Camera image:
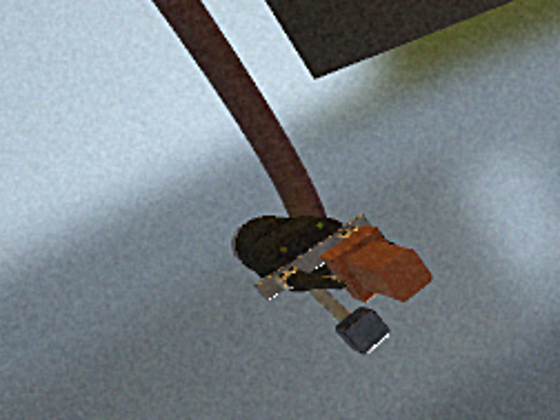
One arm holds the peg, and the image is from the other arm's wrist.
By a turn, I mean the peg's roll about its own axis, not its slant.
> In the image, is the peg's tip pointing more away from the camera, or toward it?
toward
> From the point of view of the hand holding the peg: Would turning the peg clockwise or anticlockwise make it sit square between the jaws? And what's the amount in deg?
1° anticlockwise
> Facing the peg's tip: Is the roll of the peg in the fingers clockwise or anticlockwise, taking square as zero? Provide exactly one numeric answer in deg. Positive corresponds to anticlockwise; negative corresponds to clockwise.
1
